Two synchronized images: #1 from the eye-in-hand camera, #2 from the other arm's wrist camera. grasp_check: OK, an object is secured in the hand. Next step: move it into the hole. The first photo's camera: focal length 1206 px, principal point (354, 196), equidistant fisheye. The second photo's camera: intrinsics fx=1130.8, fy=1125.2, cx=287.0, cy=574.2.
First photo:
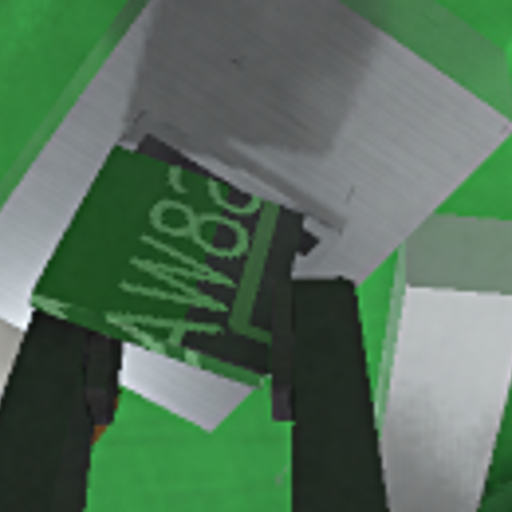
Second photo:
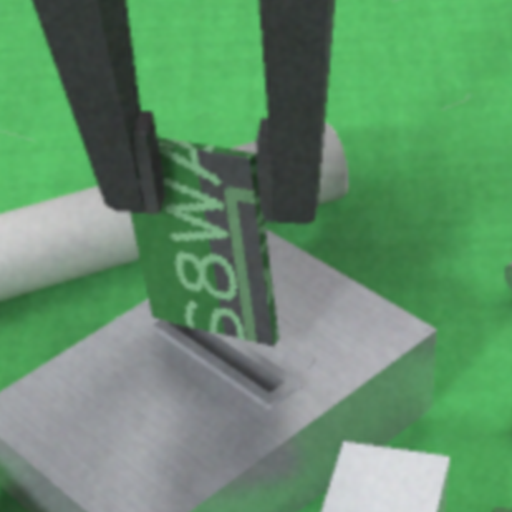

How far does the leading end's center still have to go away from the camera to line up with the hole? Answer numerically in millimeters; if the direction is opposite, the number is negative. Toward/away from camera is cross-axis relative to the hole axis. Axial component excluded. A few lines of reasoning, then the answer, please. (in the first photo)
The first photo: leading end at (207, 185), hole at (228, 196)
The second photo: leading end at (214, 329), hole at (225, 352)
Let g be the gap along the axis, d the offset away from the first photo's camera, and s the offset to the right in the first photo
s ≈ -2.7 mm
In the first photo it looks -0.9 mm out along the axis: 0.59 g + 0.81 d + 0.01 s = -0.9
In the second photo it looks 3.9 mm out along the axis: 0.75 g - 0.58 d - 0.32 s = 3.9
Solving: g = 2.1 mm, d = -2.6 mm
So: +2.6

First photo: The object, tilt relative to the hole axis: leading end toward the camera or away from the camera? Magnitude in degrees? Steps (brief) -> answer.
If it were straight, the object would be seen about 36° from end-on
It's seen about 30° from end-on
Its tail end leans 36 - 30 = 6° toward the camera, so its leading end points away from the camera
So: away, 6°

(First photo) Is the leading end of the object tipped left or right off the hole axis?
right

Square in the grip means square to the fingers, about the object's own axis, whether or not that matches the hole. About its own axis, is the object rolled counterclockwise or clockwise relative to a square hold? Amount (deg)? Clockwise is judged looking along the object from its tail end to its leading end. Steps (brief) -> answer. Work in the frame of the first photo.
Across its leading end, its midline runs from (112, 150) to (302, 220)
Square in the fingers, that would run from (109, 183) to (308, 187)
So it's rolled about 22° clockwise
So: clockwise, 22°

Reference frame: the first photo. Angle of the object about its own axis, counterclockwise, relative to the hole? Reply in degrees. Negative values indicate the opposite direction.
+17

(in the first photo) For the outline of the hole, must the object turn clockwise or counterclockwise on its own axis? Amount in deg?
clockwise, 17°

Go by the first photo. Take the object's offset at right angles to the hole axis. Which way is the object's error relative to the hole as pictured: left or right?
Left

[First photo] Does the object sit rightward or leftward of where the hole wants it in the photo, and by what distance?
Leftward, 2.7 mm
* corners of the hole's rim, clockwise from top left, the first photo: (147, 132), (322, 239), (305, 257), (132, 152)
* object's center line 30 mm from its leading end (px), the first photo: (151, 330)
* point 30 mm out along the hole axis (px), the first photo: (198, 368)
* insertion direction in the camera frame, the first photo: [0.02, -0.58, 0.82]
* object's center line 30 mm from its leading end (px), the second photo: (185, 157)
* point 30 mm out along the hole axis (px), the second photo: (202, 195)
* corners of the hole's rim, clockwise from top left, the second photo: (167, 323), (183, 313), (285, 382), (269, 393)
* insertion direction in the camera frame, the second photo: [0.06, 0.60, 0.80]
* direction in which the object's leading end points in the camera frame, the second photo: [0.10, 0.70, 0.71]
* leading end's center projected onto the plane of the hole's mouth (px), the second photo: (216, 338)
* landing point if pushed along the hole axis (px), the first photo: (209, 175)

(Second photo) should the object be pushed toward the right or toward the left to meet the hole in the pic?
toward the right

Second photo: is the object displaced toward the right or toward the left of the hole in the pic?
toward the left

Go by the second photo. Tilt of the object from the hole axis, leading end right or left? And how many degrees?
right, 1°

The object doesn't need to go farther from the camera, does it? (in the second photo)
No, it doesn't.

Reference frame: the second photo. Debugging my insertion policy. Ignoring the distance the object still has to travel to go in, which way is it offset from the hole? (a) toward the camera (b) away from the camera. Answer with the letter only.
b
